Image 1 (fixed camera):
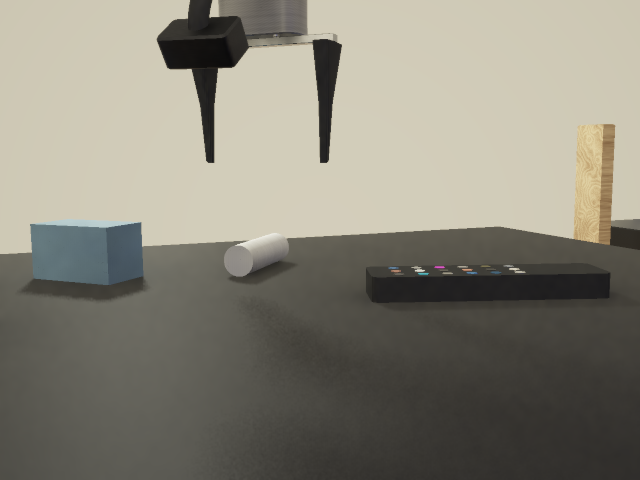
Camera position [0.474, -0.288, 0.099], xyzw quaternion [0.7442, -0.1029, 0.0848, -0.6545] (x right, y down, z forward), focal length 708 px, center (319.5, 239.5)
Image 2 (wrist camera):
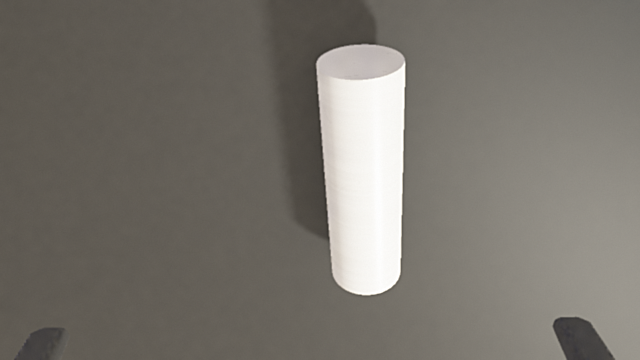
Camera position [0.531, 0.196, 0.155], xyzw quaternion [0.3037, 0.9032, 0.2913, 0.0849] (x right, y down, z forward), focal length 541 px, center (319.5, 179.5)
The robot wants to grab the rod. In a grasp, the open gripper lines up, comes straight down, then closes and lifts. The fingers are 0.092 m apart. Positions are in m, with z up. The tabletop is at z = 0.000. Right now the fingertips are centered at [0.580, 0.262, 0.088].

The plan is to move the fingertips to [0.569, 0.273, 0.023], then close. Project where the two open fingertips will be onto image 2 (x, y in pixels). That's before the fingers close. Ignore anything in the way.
[204, 155] and [520, 150]

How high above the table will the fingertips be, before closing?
0.023 m

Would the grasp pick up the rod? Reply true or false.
false
